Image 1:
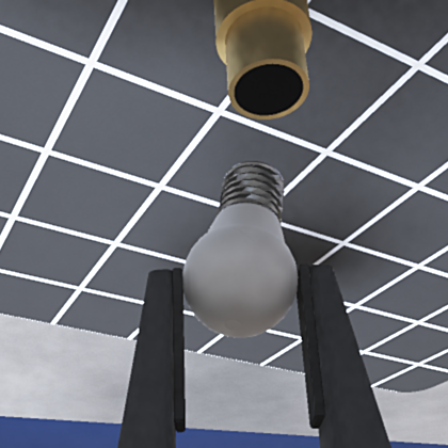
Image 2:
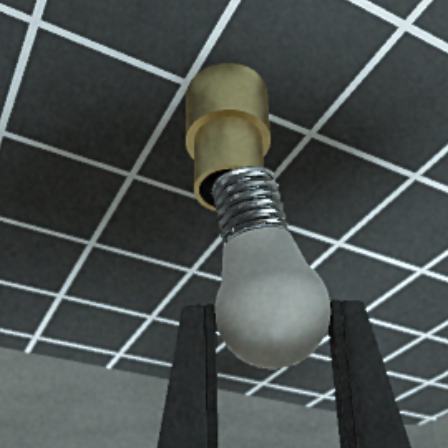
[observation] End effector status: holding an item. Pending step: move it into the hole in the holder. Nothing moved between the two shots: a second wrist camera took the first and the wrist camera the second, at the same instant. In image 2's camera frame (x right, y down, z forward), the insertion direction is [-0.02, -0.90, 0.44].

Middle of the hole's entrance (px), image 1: (268, 90)
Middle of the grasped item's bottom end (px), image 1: (254, 183)
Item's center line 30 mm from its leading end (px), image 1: (239, 285)
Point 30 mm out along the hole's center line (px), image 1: (279, 208)
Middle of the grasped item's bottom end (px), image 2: (243, 182)
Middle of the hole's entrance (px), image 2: (229, 190)
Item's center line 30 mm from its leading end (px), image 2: (273, 317)
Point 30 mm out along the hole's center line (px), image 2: (232, 298)
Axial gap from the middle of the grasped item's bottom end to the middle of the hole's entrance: 11.7 mm
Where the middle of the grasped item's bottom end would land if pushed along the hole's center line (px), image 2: (241, 140)
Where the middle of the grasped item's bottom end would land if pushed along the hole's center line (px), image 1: (250, 142)
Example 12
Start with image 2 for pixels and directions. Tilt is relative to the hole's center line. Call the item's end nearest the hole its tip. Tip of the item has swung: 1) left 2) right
1
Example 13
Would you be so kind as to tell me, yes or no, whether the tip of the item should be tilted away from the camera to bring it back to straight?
Yes
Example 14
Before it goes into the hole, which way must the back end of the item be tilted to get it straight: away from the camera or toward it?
The back end must be tilted 11° toward the camera.
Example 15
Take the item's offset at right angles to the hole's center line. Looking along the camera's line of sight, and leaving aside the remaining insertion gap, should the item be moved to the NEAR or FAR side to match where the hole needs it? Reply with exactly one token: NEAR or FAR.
FAR
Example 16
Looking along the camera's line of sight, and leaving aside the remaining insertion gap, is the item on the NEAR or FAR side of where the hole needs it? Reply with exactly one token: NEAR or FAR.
NEAR
